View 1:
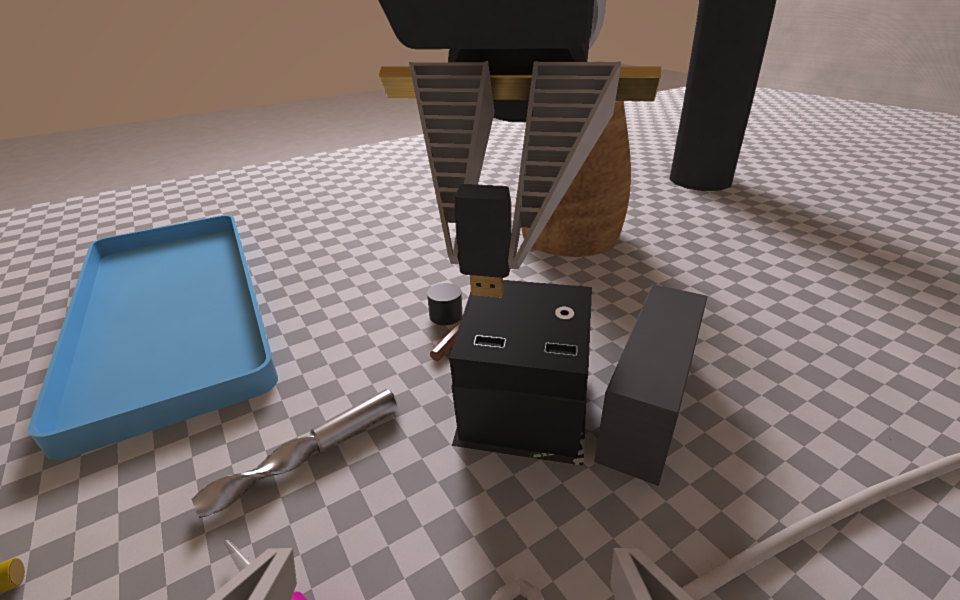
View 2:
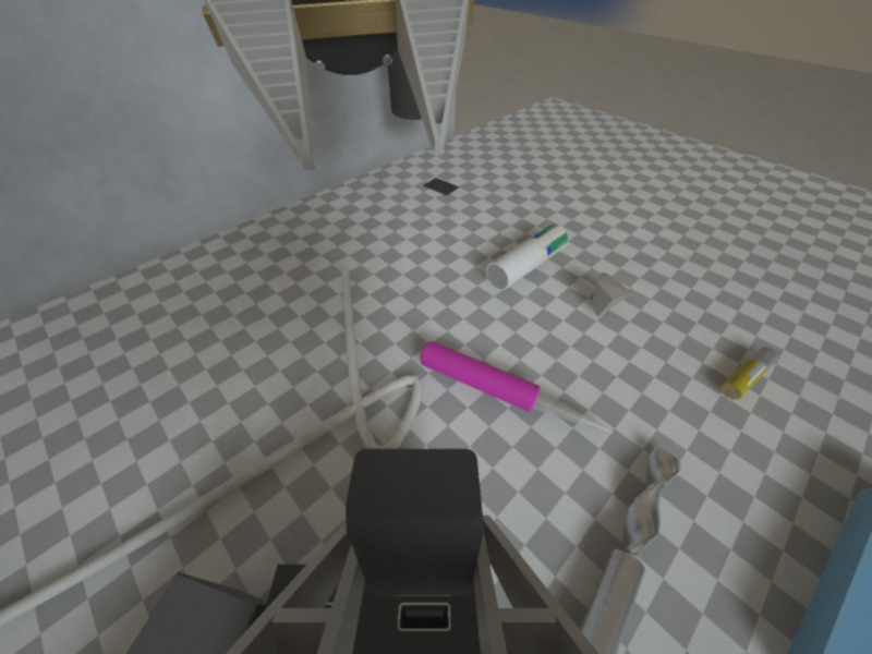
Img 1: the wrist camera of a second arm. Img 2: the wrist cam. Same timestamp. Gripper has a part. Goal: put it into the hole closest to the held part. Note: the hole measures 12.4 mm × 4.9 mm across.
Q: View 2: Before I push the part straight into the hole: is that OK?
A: Yes. It's lined up and straight, so slide it straight in.
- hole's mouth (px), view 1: (489, 341)
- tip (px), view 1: (487, 293)
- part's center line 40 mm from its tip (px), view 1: (482, 201)
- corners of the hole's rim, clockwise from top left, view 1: (476, 335), (505, 338), (503, 347), (474, 344)
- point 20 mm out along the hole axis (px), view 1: (488, 306)
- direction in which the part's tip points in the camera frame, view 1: [0.06, 0.75, 0.65]
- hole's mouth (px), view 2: (424, 616)
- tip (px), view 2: (422, 583)
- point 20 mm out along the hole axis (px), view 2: (422, 593)
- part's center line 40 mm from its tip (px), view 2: (415, 493)
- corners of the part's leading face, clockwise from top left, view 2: (394, 570), (450, 570), (451, 596), (392, 596)
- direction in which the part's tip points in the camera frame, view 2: [0.00, 0.76, 0.66]
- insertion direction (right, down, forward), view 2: [0.00, 0.76, 0.65]
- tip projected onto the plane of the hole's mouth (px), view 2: (424, 615)
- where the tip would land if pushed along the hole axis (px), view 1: (489, 341)
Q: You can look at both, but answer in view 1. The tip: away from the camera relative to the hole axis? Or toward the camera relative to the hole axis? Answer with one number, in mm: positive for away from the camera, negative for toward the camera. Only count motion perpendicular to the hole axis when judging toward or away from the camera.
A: -0.2
